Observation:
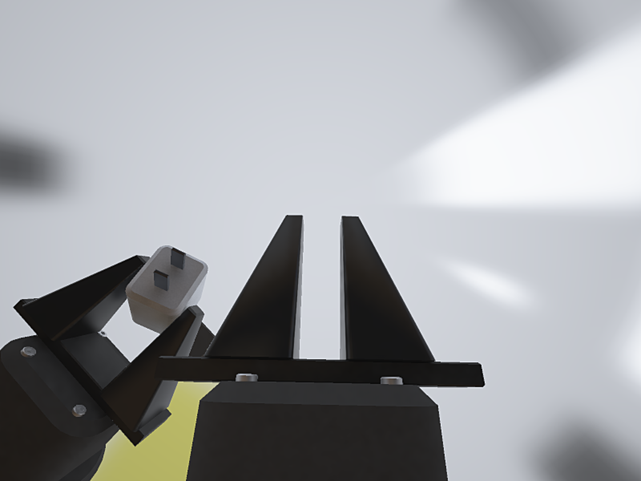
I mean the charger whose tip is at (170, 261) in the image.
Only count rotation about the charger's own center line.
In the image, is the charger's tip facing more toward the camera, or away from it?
toward
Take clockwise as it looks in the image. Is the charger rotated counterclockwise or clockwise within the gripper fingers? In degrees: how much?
21° counterclockwise
